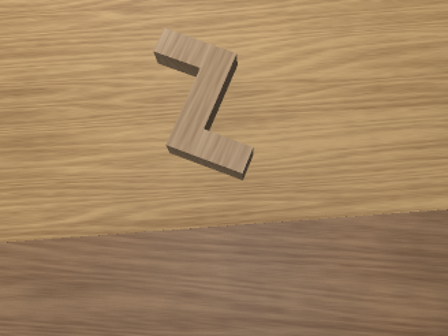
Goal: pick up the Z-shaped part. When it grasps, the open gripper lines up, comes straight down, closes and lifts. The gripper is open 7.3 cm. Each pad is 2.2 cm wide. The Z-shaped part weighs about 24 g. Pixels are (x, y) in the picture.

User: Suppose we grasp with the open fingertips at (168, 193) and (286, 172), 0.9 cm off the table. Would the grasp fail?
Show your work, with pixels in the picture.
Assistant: Way in: clear.
The fingers overlap it by 0.7 cm from their tips.
They meet a corner or a slope.
That's too steep for friction to hold.
Answer: Yes.
